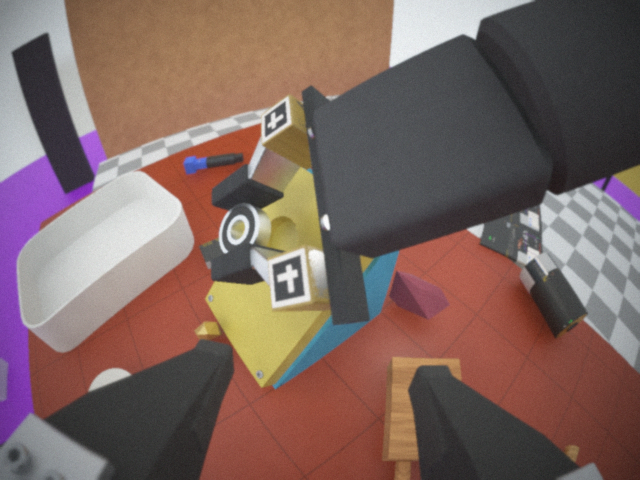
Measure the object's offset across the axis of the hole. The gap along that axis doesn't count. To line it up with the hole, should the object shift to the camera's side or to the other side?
the other side
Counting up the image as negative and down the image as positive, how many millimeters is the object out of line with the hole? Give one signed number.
+1.2 mm
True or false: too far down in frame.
True
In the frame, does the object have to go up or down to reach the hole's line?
It has to go up in the frame.
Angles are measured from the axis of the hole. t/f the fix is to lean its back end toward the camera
false
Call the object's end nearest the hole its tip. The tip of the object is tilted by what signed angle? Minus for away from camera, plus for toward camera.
-4°
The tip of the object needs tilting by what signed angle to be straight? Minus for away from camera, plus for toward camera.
+4°
